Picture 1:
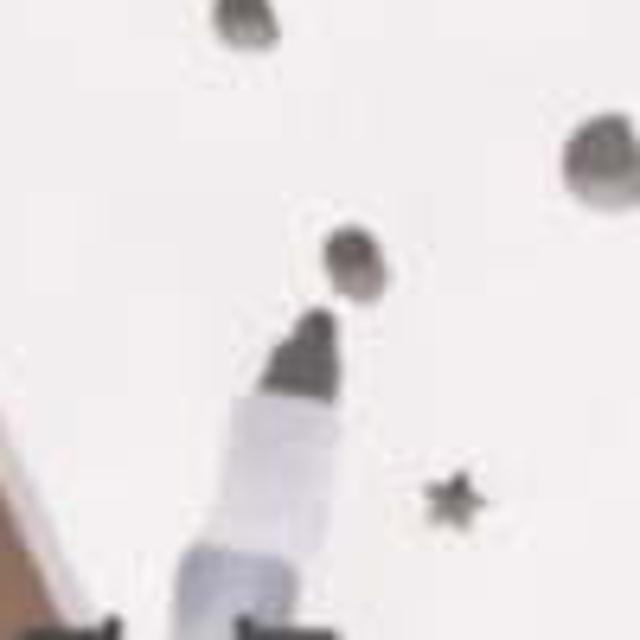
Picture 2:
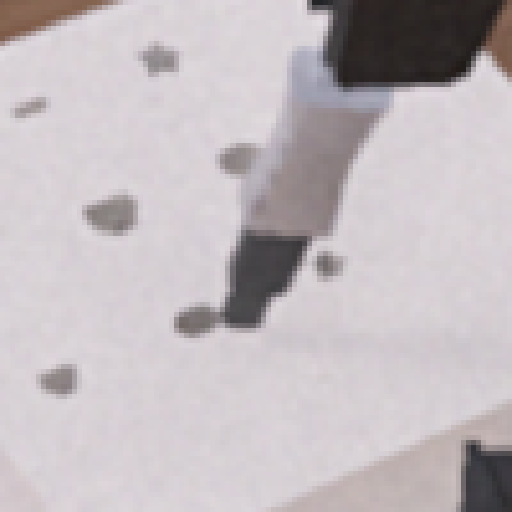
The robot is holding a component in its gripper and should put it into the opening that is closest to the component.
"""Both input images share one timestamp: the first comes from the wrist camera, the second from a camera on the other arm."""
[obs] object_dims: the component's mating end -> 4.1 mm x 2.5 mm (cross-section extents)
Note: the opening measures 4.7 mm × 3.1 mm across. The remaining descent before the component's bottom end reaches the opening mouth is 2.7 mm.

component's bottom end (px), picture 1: (315, 341)
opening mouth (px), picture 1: (355, 266)
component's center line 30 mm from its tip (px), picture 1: (247, 576)
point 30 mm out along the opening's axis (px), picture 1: (382, 460)
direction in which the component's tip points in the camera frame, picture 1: [0.14, -0.47, 0.87]
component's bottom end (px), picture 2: (241, 318)
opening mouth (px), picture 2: (197, 320)
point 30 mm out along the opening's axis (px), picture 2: (246, 90)
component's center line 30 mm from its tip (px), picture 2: (323, 123)
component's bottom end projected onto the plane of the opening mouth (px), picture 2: (236, 337)
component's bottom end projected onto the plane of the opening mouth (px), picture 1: (314, 325)

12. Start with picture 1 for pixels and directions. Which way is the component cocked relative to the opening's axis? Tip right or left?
right

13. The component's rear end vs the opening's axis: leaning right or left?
left

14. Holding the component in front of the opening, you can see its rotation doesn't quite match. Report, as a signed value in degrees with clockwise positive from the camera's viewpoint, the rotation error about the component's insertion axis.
+29 degrees

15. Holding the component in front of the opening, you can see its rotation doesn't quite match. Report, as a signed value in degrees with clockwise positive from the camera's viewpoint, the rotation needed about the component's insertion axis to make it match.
-29 degrees

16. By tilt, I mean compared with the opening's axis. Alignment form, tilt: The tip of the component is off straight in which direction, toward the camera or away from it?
The tip is off straight by 2° toward the camera.

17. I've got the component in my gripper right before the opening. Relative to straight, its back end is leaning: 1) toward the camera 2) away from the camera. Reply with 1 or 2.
2

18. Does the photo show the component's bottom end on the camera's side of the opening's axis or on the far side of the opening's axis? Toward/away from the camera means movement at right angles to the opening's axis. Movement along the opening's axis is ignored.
far side

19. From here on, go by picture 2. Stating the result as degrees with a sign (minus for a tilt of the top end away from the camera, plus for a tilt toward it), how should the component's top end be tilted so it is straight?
-6°

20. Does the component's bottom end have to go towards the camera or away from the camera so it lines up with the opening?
away

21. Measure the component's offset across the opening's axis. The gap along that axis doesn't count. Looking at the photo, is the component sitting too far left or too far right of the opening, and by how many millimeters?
Too far right, 3.9 mm
